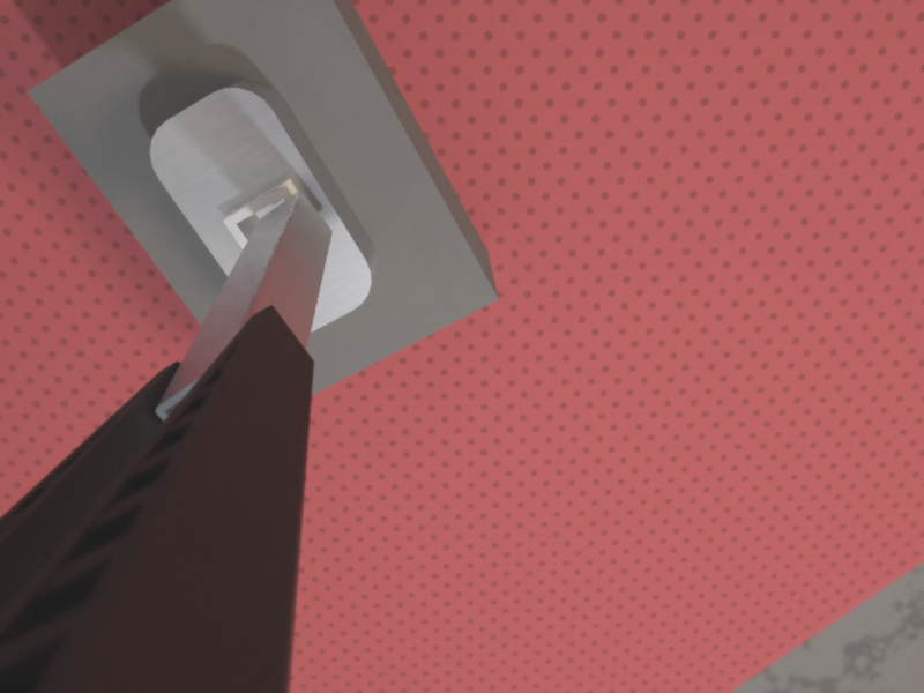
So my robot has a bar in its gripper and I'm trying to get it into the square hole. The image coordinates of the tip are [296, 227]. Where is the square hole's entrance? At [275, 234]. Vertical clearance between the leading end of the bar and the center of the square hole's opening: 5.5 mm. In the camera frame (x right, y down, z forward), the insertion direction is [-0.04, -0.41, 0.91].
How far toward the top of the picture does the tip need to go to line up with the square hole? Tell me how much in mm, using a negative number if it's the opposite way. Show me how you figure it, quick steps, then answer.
Tip at [296, 227], square hole at [275, 234]
Gap along the axis ≈ 5.5 mm
Pushed straight in, it lands at [299, 221]
Its miss has a component of 12.3 px toward the top of the picture
Scale that way ≈ 3.43 px/mm
Offset = 12.3 / 3.43 = 3.6 mm
So: -3.6

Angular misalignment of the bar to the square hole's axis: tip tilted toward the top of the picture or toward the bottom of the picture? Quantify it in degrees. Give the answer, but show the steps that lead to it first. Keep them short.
Tip at [296, 227]
50 mm back along its center line: [271, 291]
If it were straight, that would be at [259, 287]
The difference has a component of 3.9 px toward the bottom of the picture
At about 4.33 px/mm, that's 3.9 / 4.33 = 0.9 mm
Its rear end leans asin(0.9 / 50) = 1° that way, so its tip points toward the top of the picture
So: 1 degree up

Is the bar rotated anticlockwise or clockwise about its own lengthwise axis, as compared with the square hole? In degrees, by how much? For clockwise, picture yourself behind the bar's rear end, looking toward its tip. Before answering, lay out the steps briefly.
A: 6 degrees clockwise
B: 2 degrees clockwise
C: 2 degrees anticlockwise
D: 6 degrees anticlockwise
Across its tip, its midline runs from [278, 205] to [313, 248]
Matched to the square hole, that would run from [280, 204] to [310, 249]
So it's rolled about 6° anticlockwise
So: D

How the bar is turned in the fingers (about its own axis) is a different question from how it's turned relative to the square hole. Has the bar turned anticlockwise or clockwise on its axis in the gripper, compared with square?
anticlockwise

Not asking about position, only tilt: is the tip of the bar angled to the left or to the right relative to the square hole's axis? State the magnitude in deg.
3 degrees left

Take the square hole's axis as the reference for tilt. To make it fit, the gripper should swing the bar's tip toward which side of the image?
Right

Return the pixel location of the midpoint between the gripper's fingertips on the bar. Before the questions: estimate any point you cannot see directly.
[236, 366]

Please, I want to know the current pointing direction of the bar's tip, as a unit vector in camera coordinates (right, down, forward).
[-0.09, -0.42, 0.90]

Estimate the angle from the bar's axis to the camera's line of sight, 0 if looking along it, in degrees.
18
